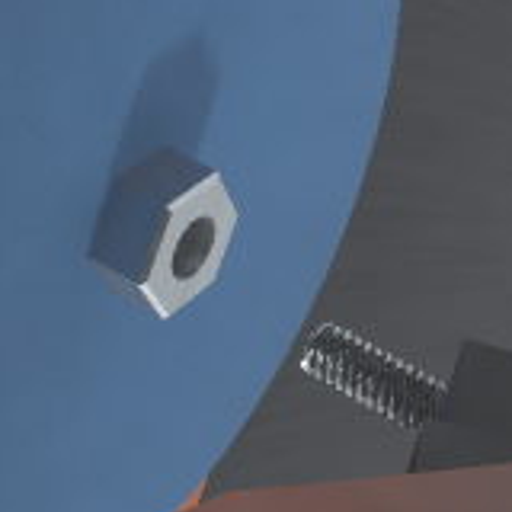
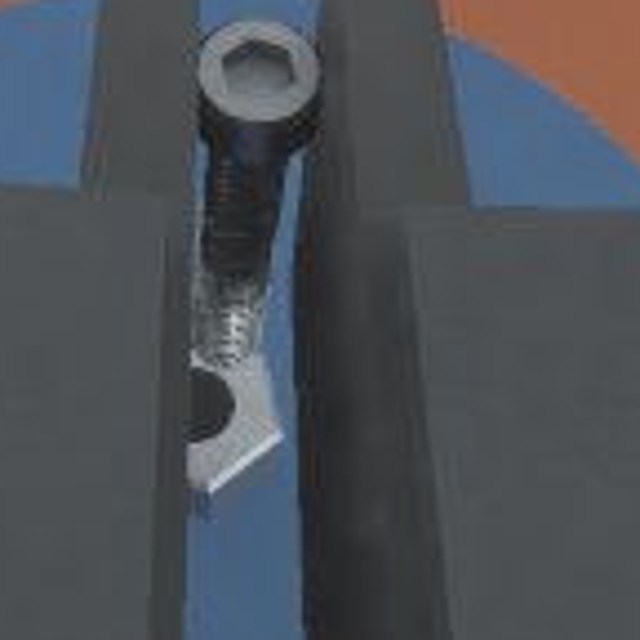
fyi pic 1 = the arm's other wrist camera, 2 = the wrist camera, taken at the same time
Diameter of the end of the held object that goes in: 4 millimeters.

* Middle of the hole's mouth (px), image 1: x=193, y=248
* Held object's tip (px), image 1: x=315, y=345
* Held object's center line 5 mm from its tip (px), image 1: x=375, y=378
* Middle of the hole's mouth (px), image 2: x=193, y=404
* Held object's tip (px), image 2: x=224, y=340
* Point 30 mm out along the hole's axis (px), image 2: x=192, y=160
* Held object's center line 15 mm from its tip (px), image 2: x=240, y=212
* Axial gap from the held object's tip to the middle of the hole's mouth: 12 mm
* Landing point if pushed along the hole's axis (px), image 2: x=222, y=422
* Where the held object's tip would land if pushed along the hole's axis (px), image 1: x=180, y=274
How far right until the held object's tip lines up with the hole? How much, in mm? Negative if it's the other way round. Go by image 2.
-2
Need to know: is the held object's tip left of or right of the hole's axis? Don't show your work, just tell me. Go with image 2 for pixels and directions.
Right
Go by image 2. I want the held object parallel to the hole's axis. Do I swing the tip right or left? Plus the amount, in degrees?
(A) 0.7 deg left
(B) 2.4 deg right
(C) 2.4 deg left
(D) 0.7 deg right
B
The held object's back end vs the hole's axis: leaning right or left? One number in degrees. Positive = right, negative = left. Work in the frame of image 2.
2.4
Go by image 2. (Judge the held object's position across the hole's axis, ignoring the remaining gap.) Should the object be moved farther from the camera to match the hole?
Yes
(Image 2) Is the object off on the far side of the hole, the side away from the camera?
No
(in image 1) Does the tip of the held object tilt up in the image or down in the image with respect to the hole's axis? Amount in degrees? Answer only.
2.0 deg up
